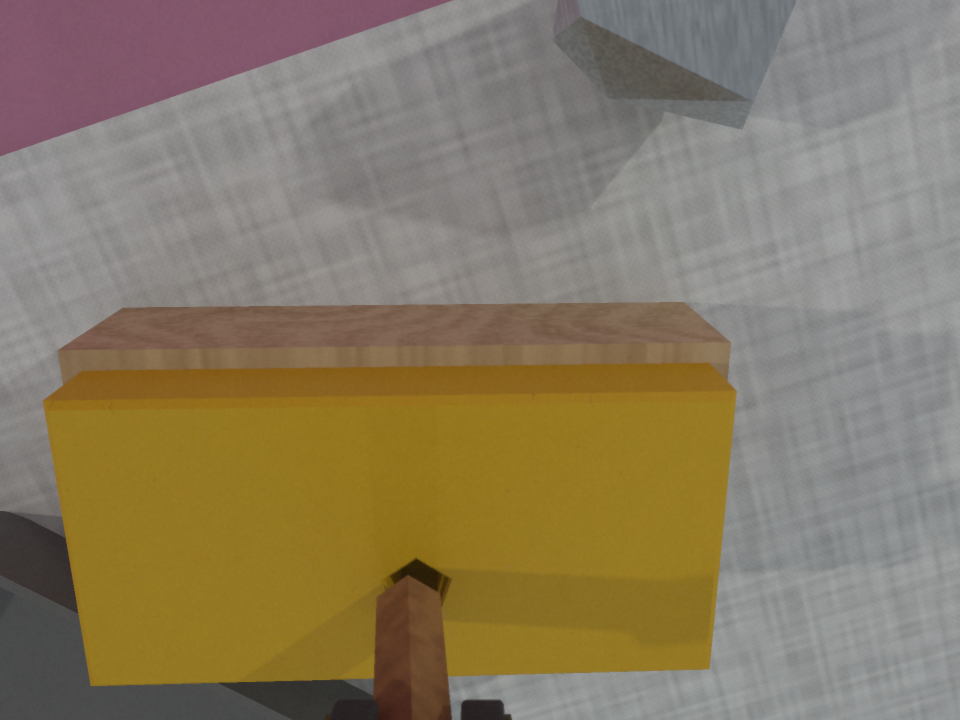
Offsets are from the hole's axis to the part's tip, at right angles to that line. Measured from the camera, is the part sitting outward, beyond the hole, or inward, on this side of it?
Outward
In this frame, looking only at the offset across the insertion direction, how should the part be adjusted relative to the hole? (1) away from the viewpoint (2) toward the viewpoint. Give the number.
2
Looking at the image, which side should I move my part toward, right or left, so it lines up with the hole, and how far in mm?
Right, 1.3 mm
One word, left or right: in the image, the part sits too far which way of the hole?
left
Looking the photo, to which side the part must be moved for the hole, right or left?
Right
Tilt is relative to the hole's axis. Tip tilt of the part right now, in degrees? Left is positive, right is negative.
+3°
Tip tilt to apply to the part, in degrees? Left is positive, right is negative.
-3°
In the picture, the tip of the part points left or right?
left
